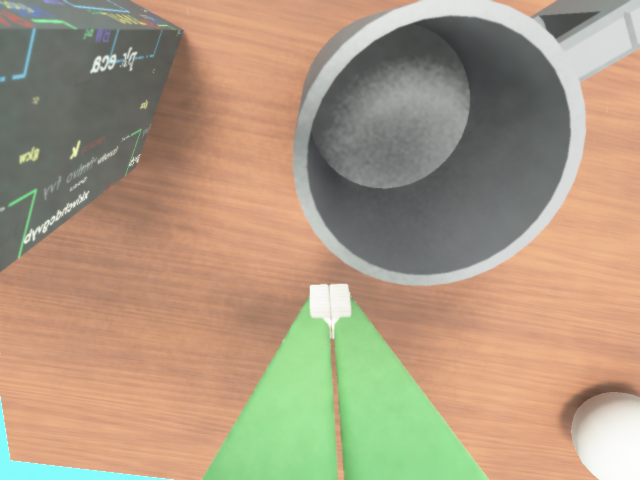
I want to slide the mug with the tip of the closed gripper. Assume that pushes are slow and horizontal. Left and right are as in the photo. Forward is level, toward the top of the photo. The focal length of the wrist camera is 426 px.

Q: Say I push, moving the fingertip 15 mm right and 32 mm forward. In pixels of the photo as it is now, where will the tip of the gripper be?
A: (376, 208)

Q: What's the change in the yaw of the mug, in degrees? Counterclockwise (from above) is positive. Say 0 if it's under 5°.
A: 0

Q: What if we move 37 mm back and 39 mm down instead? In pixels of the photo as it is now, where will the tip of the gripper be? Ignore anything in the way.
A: (325, 313)

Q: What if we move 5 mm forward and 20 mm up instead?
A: (331, 313)
